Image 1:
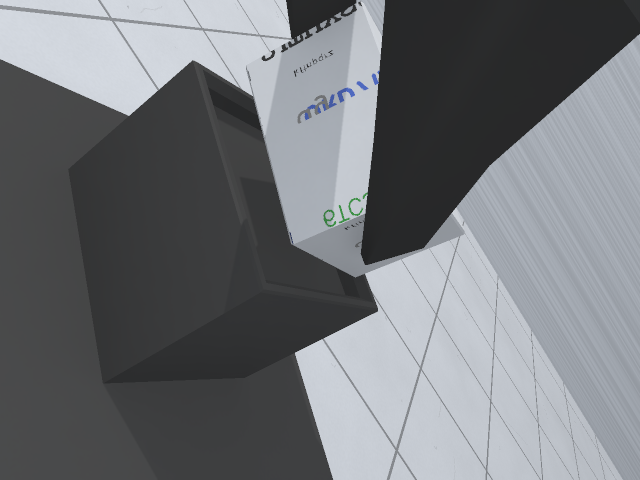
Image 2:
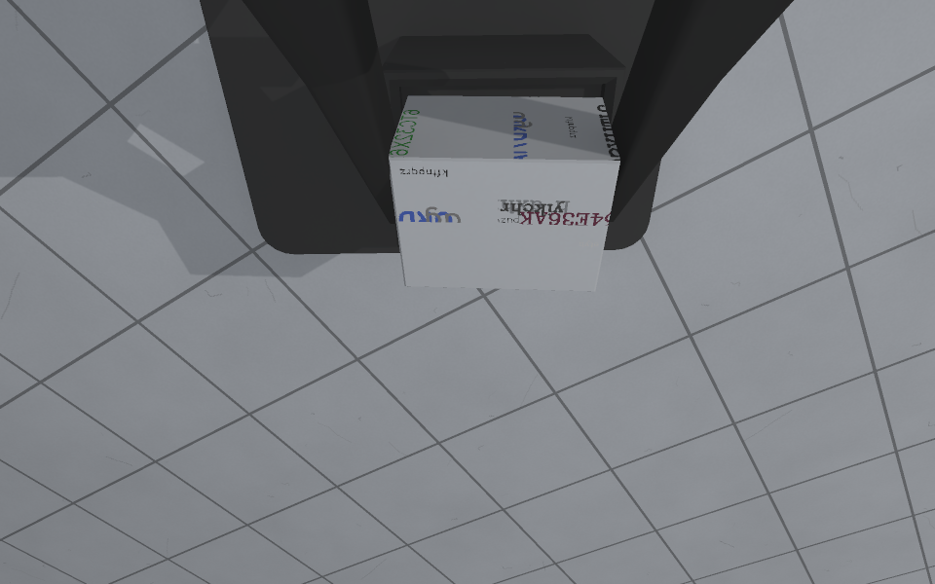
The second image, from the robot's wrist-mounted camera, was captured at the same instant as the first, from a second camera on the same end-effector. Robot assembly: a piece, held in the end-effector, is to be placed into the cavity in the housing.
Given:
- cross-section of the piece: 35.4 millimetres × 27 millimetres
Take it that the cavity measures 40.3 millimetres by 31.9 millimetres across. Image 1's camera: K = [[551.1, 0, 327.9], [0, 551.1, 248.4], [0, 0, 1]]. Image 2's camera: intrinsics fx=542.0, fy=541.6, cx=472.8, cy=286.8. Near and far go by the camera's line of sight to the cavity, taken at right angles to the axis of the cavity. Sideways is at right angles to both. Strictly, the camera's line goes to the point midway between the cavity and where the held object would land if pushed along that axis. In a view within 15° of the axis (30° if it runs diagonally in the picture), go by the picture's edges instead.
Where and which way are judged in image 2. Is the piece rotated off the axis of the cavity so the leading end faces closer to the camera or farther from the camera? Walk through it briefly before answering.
Leading end at [502, 161]
20 mm back along its center line: [501, 220]
If it were straight, that would be at [509, 204]
The difference has a component of 15.3 px farther from the camera
At about 5.3 px/mm, that's 15.3 / 5.3 = 2.9 mm
Its back end leans asin(2.9 / 20) = 8° that way, so its leading end points closer to the camera
So: closer
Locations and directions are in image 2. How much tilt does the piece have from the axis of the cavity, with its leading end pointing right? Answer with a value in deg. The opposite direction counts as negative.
5
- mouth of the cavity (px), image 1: [293, 193]
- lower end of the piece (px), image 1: [302, 178]
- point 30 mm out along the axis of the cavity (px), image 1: [425, 105]
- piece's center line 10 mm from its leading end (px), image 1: [349, 155]
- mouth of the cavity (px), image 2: [501, 166]
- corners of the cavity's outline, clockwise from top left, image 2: [398, 88], [607, 86], [589, 232], [410, 235]
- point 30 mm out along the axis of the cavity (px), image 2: [511, 234]
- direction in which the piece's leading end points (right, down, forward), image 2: [0.05, -0.68, 0.73]
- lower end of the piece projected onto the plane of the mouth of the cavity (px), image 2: [501, 153]
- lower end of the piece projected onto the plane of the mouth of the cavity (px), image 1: [284, 189]
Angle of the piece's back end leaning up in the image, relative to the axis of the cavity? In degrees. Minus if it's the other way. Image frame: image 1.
-8
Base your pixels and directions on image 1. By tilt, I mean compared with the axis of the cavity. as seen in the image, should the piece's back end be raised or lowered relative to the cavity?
it should be raised.
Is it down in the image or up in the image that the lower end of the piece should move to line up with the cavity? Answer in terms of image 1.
down
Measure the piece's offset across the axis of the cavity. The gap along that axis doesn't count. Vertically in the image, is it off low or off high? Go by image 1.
High
